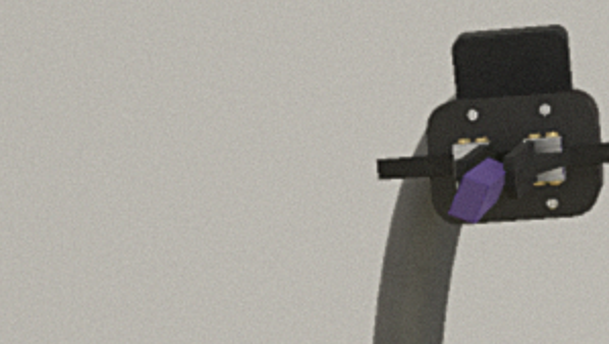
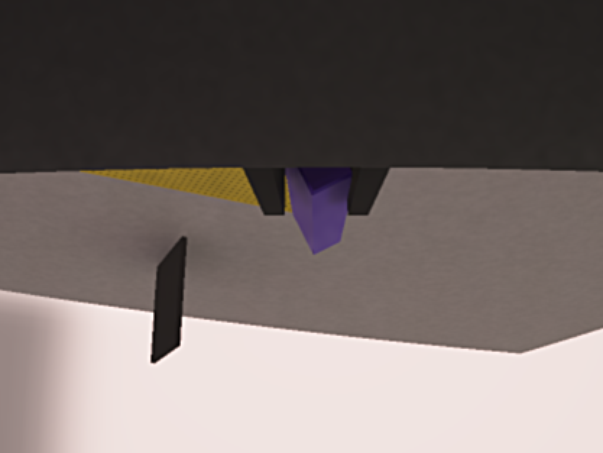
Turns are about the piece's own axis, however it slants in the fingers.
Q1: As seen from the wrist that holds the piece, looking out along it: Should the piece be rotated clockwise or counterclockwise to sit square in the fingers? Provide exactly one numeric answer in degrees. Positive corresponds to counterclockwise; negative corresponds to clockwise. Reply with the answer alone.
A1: -27

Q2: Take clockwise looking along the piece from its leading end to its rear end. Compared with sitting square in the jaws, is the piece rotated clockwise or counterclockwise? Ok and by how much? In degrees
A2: 27 degrees clockwise
